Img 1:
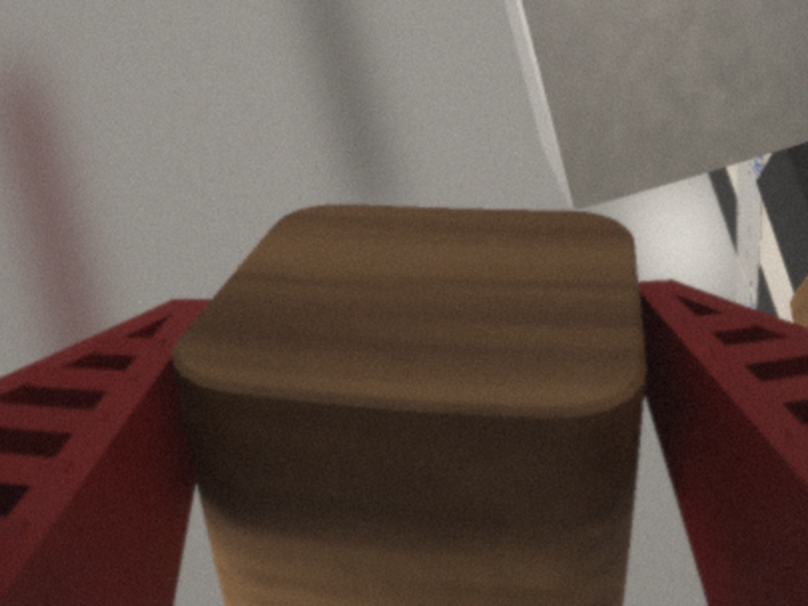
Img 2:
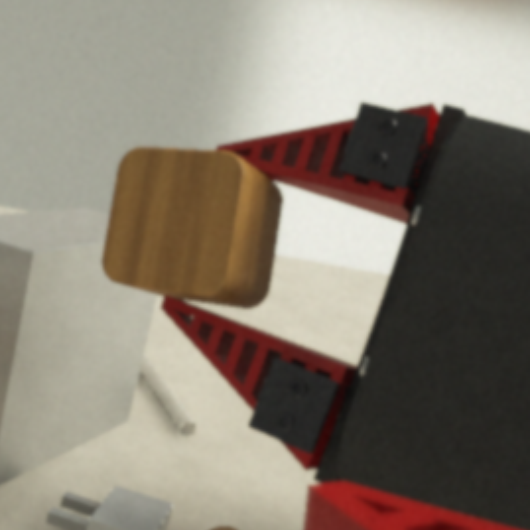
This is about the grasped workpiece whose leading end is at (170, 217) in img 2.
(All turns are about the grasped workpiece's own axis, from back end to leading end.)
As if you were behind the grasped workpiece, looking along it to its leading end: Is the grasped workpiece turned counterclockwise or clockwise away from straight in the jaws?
clockwise
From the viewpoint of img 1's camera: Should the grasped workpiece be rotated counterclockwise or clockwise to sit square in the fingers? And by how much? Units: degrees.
counterclockwise, 11.2°
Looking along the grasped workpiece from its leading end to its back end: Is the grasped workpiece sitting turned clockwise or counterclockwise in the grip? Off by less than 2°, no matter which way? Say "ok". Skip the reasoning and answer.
counterclockwise
